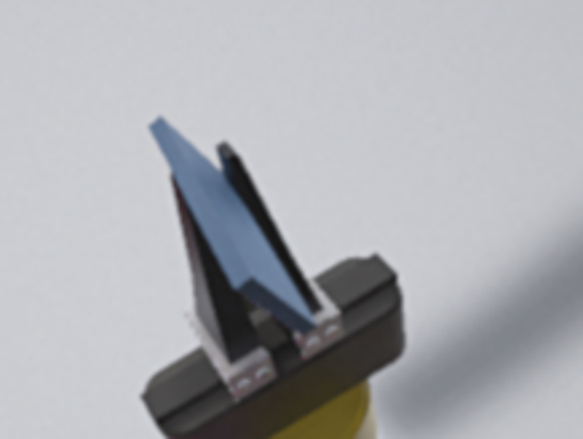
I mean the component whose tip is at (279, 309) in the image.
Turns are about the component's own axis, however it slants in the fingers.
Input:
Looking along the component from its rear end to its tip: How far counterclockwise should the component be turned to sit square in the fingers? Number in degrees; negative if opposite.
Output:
20
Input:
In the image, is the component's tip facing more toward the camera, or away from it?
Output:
Toward
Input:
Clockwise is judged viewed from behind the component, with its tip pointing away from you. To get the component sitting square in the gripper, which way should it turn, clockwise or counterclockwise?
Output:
Counterclockwise
